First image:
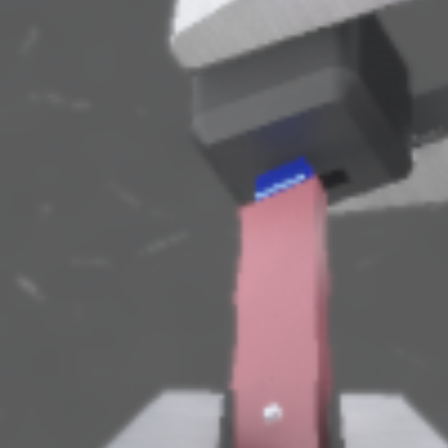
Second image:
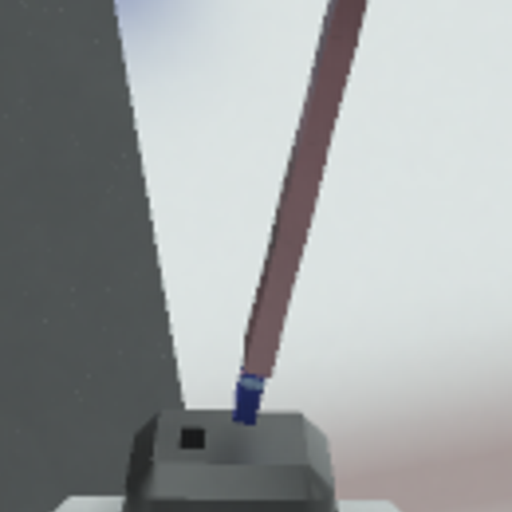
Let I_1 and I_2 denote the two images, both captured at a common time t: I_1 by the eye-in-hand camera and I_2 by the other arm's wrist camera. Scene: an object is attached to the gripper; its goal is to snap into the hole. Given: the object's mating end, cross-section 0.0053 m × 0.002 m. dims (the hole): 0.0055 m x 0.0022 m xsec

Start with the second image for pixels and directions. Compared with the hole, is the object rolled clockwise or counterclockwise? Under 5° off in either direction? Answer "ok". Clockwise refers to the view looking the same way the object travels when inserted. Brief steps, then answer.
Across its tip, its midline runs from (232, 409) to (254, 414)
Matched to the hole, that would run from (232, 409) to (254, 414)
So it's rolled about 0°
So: ok

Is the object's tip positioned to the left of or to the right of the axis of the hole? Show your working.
Tip at (243, 411), hole at (192, 438)
Gap along the axis ≈ 1.8 mm
Pushed straight in, it lands at (243, 431)
Its miss has a component of 50.5 px right
Scale that way ≈ 11.45 px/mm
Offset = 50.5 / 11.45 = 4.4 mm
So: Right

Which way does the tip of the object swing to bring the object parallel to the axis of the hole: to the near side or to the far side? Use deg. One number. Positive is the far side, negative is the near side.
-7

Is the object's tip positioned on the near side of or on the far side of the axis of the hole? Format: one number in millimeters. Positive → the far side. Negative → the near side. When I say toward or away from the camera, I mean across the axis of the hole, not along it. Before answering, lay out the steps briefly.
The second image: tip at (243, 411), hole at (192, 438)
The first image: tip at (284, 174), hole at (322, 182)
Let g be the gap along the axis, d the offset away from the second image's camera, and s the offset to the right in the second image
s ≈ 4.4 mm
In the second image it looks 2.3 mm out along the axis: 0.95 g + 0.32 d = 2.3
In the first image it looks -3.8 mm across the axis (right is positive): -0.89 d - 0.46 s = -3.8
Solving: g = 1.7 mm, d = 2.0 mm
So: +2.0

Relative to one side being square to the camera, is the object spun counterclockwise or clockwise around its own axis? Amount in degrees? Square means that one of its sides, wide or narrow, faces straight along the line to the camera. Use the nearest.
Can't tell exactly from this view: probably between 3° clockwise and 27° counterclockwise. I'd look again from closer, or from another side.

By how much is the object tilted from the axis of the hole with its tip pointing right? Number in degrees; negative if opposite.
-12
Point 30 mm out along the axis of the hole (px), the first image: (319, 418)
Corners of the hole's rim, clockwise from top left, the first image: (293, 184), (342, 167), (351, 181), (303, 197)
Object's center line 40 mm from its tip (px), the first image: (280, 423)
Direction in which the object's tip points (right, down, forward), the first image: [0.00, -0.45, 0.89]
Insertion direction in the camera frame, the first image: [0.01, -0.66, 0.75]
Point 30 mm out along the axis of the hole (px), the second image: (196, 94)
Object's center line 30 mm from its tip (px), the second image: (325, 87)
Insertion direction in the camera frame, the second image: [-0.01, 0.98, 0.18]
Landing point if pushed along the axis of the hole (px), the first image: (284, 161)
